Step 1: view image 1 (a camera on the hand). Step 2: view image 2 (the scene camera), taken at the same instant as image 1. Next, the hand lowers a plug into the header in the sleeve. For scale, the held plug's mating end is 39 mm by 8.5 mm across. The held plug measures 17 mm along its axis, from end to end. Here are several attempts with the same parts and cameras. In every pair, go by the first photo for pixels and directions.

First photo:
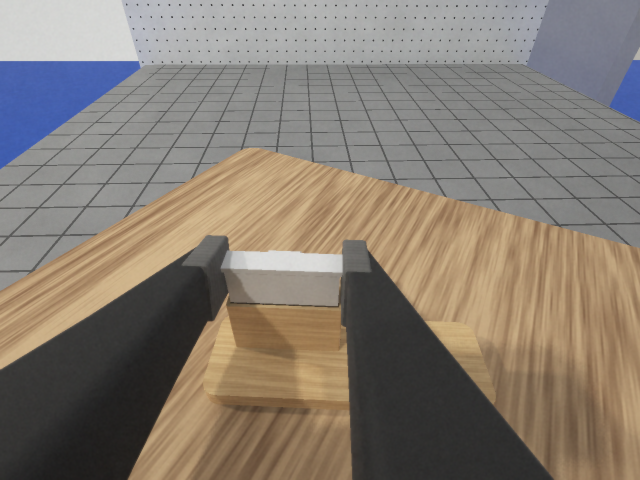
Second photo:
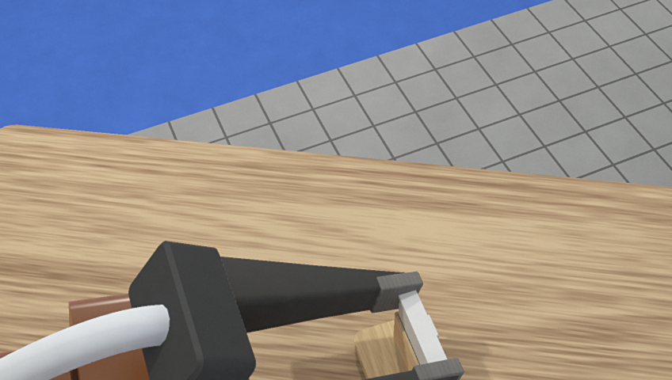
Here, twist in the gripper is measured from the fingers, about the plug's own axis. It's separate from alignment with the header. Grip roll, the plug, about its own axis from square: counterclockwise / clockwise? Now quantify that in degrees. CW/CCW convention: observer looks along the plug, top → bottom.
0 degrees
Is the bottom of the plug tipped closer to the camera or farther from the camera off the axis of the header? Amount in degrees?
0 degrees
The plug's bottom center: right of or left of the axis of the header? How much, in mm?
0.0 mm
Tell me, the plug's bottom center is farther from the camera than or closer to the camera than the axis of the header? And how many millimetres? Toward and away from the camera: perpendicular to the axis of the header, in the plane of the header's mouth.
0.0 mm
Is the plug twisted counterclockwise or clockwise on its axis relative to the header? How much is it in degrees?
0 degrees
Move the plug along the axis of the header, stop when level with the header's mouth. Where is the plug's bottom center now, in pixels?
(285, 296)

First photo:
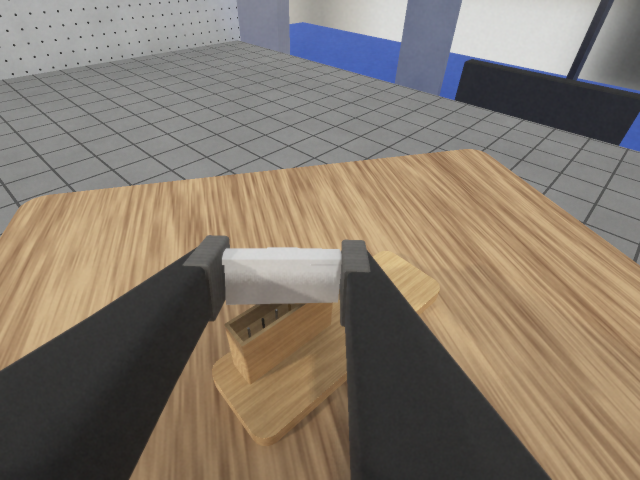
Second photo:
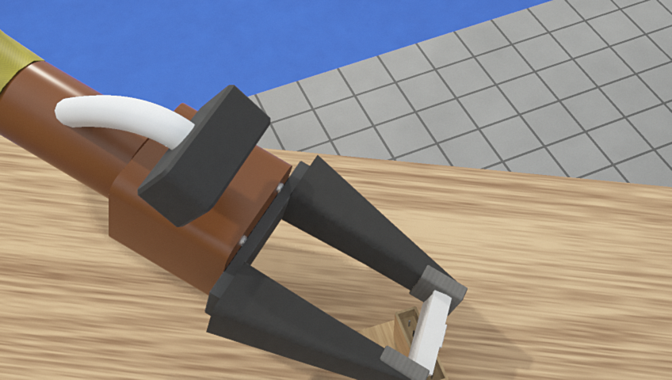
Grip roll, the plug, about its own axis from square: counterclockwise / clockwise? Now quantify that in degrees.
counterclockwise, 11 degrees
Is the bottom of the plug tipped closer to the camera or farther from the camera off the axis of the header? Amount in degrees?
closer, 18 degrees
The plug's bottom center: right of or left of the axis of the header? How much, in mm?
right, 0.1 mm
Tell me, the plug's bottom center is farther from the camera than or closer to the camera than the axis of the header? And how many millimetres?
closer, 0.1 mm
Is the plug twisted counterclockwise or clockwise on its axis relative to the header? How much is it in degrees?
clockwise, 35 degrees
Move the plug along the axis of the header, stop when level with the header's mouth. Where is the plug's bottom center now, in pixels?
(283, 303)

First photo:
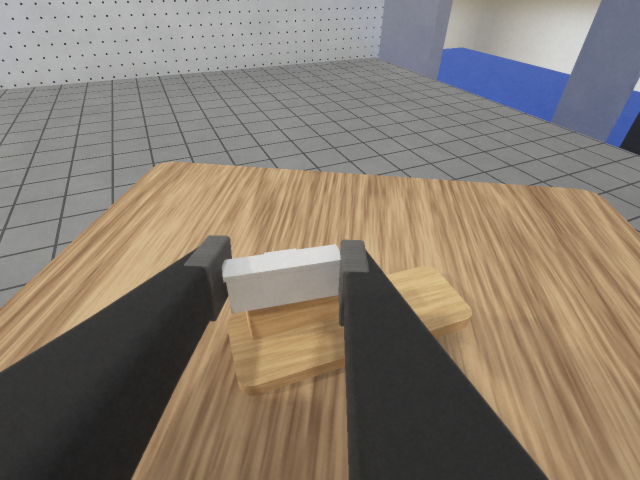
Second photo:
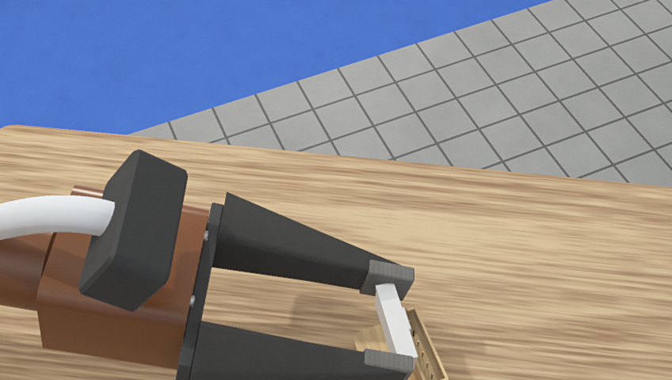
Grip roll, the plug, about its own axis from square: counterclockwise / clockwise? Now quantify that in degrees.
counterclockwise, 18 degrees
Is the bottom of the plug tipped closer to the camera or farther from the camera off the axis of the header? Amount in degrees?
closer, 2 degrees
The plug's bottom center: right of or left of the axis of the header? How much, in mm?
left, 4.3 mm
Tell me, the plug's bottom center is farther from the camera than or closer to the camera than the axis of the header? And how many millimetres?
closer, 12.9 mm
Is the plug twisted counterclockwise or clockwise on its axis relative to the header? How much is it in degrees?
clockwise, 5 degrees
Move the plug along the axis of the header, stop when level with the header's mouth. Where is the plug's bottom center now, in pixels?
(285, 301)

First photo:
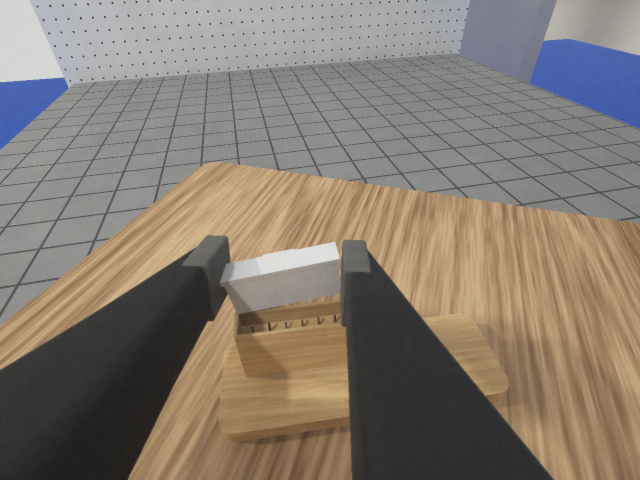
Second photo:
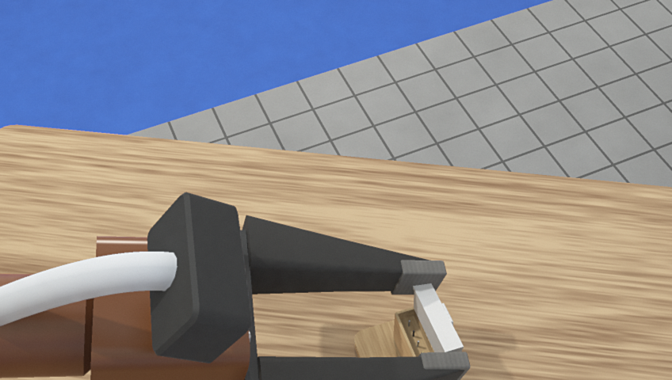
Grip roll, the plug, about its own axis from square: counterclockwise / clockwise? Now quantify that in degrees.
counterclockwise, 10 degrees
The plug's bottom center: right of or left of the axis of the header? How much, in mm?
left, 0.5 mm
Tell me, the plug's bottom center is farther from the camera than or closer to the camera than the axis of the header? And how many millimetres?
farther, 8.2 mm
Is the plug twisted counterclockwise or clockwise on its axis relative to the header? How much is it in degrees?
clockwise, 1 degree
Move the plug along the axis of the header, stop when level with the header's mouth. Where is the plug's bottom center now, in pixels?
(290, 300)

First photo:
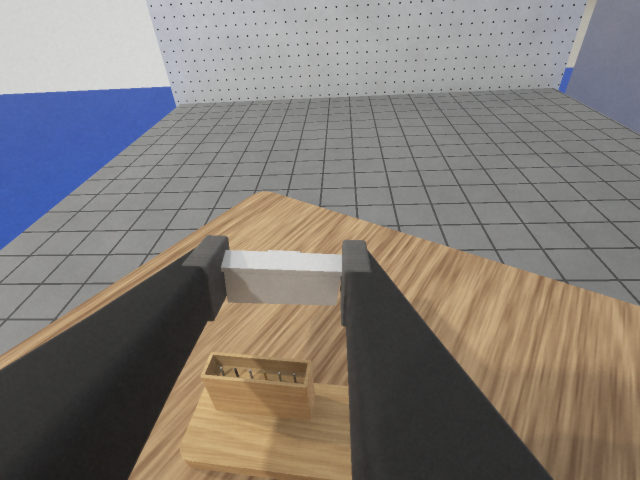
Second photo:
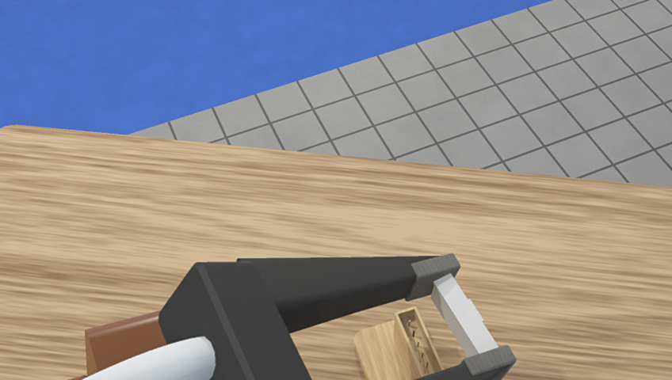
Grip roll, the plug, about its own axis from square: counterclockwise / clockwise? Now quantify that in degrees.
counterclockwise, 4 degrees
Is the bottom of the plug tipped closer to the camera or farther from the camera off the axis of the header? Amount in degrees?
farther, 3 degrees
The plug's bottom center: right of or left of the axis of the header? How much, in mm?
right, 15.6 mm
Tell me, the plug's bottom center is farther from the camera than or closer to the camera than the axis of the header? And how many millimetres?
farther, 7.5 mm
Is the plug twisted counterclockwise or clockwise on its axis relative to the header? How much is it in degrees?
counterclockwise, 9 degrees
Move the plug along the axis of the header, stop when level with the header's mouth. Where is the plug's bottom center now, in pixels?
(290, 343)

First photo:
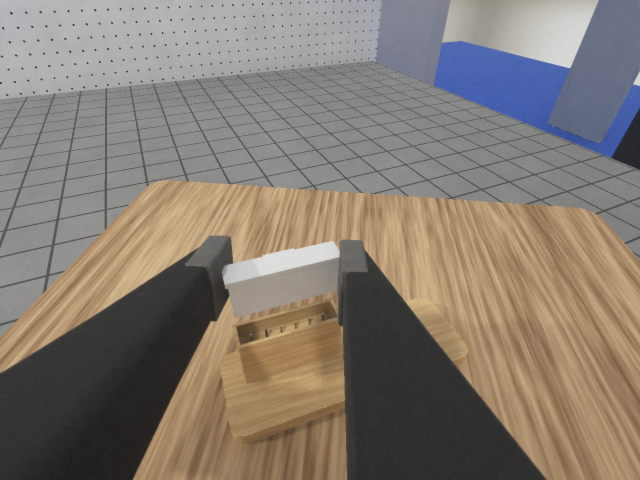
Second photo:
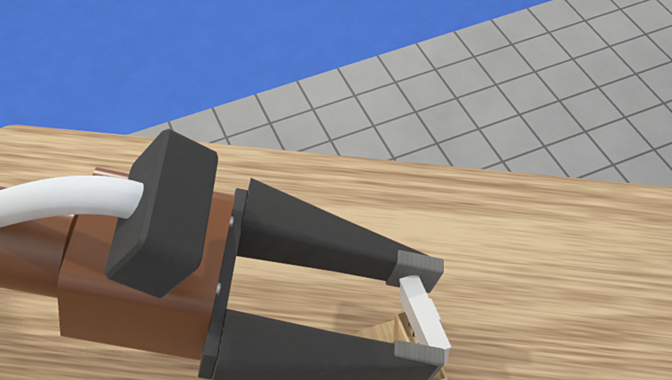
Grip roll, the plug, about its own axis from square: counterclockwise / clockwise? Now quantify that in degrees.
counterclockwise, 23 degrees
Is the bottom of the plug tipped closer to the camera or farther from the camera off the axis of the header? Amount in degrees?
0 degrees
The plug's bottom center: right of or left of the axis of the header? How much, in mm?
left, 0.2 mm
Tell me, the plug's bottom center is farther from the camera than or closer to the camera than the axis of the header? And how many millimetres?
closer, 0.1 mm
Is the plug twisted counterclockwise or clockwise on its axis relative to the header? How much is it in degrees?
0 degrees
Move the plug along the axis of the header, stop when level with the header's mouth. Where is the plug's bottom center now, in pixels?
(287, 321)
